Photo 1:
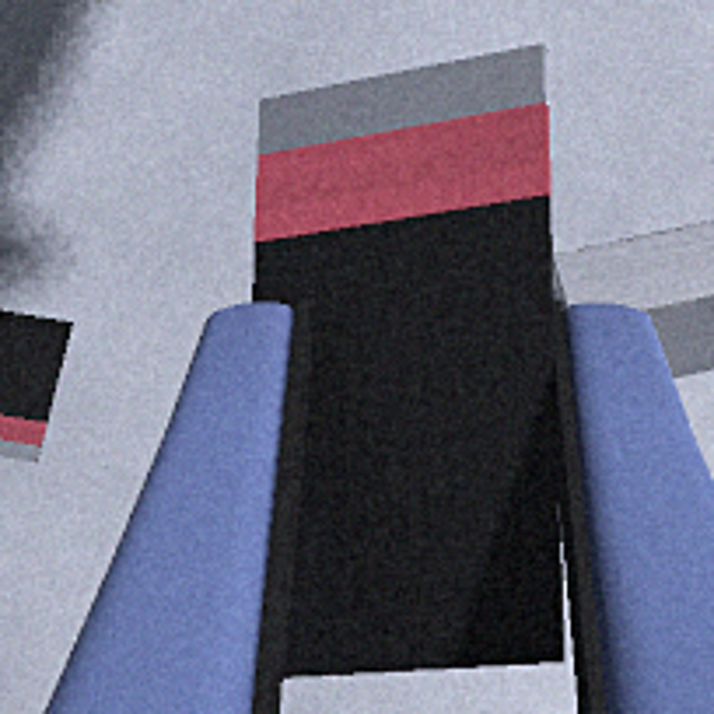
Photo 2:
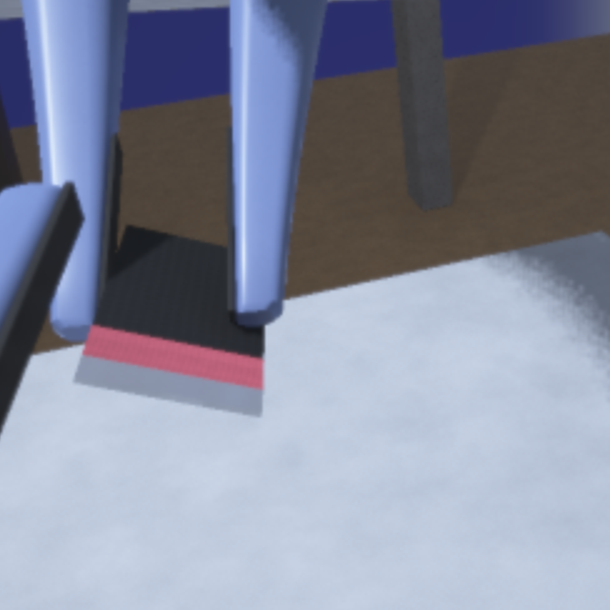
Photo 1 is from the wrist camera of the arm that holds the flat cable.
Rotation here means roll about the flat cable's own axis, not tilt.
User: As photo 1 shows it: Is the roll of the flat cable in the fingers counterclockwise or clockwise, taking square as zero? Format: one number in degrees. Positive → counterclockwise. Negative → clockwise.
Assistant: +19
